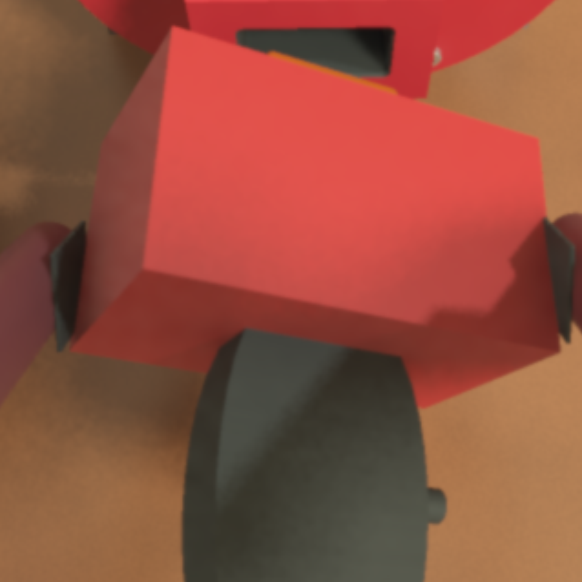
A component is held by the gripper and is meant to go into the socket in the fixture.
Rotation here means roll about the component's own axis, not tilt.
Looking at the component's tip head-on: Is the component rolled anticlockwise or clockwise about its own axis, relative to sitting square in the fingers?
Anticlockwise

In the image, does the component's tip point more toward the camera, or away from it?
Away

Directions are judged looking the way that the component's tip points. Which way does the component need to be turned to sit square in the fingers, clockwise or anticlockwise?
Anticlockwise

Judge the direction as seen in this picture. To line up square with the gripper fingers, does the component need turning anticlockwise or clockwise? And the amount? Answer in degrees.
27° anticlockwise
